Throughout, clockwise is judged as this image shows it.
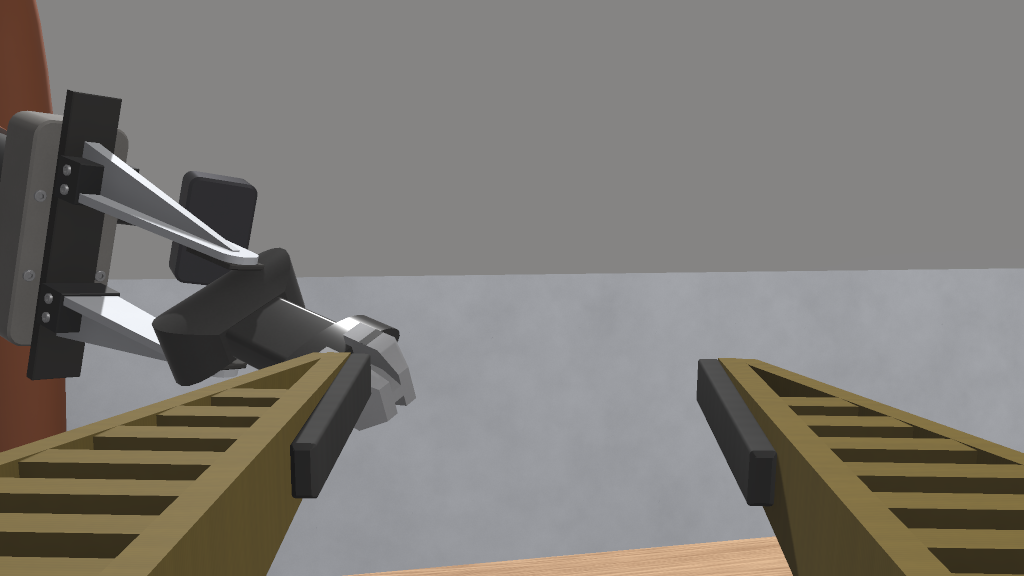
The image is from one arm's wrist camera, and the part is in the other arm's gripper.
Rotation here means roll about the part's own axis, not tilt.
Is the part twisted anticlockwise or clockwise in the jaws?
anticlockwise
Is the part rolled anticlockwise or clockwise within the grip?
anticlockwise
